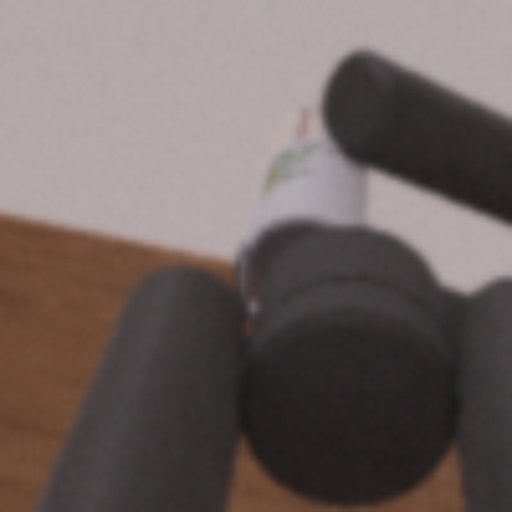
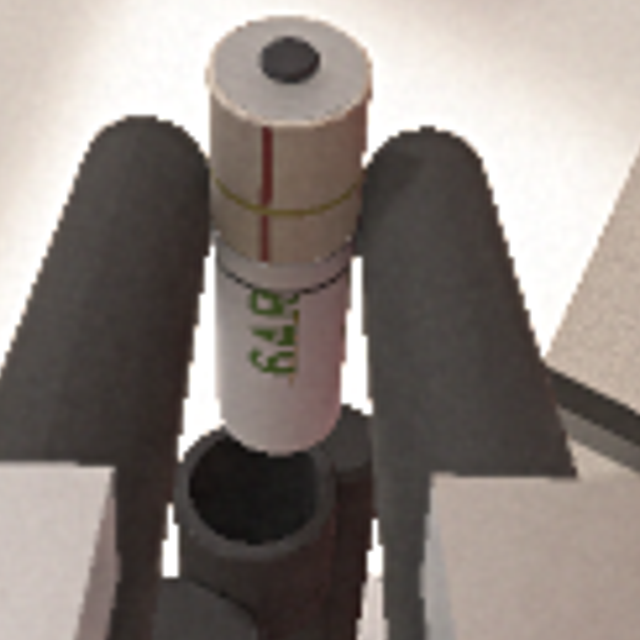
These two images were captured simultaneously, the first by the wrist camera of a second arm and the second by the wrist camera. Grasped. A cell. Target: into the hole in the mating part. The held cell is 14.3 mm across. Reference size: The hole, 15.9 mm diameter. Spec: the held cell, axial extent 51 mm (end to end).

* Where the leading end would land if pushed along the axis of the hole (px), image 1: [298, 313]
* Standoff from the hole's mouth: 1.0 cm
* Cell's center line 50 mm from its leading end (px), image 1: [318, 156]
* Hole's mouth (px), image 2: [255, 486]
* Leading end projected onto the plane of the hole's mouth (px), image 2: [277, 451]
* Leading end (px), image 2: [278, 402]
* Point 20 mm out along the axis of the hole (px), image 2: [256, 389]
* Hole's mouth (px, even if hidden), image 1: [351, 316]
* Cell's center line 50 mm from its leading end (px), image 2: [289, 66]
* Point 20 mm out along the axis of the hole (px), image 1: [353, 252]
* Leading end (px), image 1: [303, 278]
